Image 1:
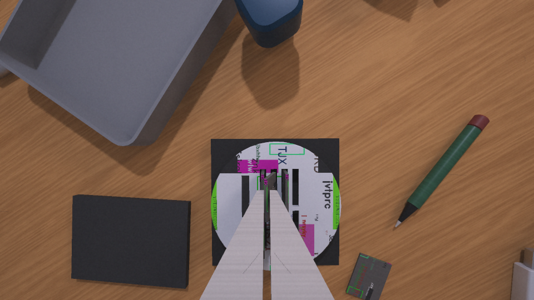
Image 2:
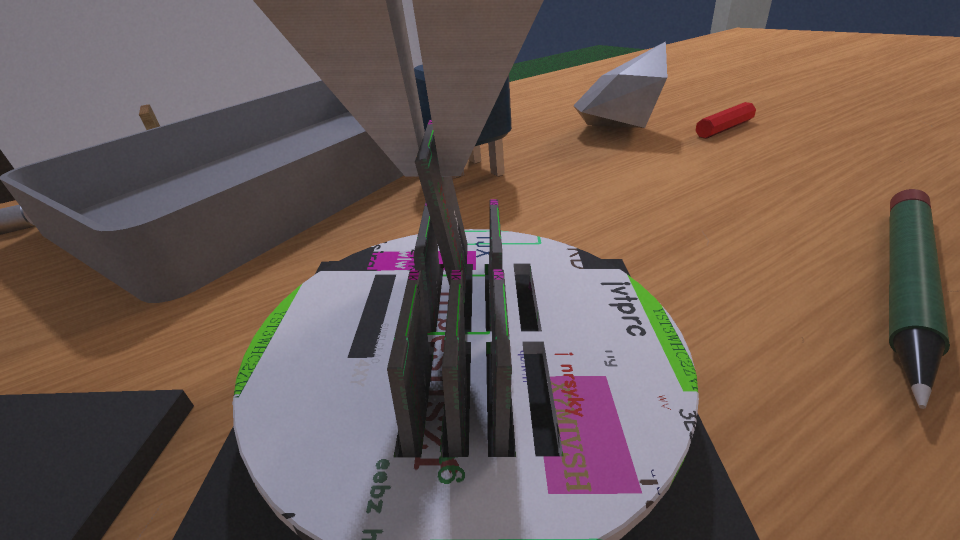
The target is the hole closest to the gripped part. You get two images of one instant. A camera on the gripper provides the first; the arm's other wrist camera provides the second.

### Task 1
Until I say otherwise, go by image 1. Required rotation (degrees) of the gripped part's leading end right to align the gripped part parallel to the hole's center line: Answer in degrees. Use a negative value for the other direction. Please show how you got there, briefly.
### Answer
Leading end at (274, 189)
30 mm back along its center line: (266, 199)
If it were straight, that would be at (275, 199)
The difference has a component of 9.5 px left
At about 1.8 px/mm, that's 9.5 / 1.8 = 5.3 mm
Its rear end leans asin(5.3 / 30) = 10° that way, so its leading end points right
Final answer: -10

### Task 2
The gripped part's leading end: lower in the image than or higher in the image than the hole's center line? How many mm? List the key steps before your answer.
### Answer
Leading end at (274, 189), hole at (273, 187)
Gap along the axis ≈ 6.5 mm
Pushed straight in, it lands at (274, 188)
Its miss has a component of 0.2 px down in the image
Scale that way ≈ 1.42 px/mm
Offset = 0.2 / 1.42 = 0.1 mm
Final answer: lower, 0.1 mm

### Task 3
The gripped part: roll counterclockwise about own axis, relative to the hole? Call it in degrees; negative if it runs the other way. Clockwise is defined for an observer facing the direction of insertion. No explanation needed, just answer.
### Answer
0
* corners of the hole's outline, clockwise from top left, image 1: (270, 169), (277, 169), (277, 206), (270, 206)
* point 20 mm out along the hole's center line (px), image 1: (274, 193)
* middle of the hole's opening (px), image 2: (462, 294)
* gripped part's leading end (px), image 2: (462, 272)
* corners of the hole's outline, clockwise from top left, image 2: (455, 264), (472, 263), (471, 331), (450, 331)
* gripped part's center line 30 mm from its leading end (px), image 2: (430, 147)
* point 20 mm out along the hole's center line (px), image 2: (460, 220)
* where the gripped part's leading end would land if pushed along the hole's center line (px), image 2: (462, 294)

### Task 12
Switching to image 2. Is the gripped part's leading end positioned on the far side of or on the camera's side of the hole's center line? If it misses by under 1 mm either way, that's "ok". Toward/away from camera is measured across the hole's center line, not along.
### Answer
ok
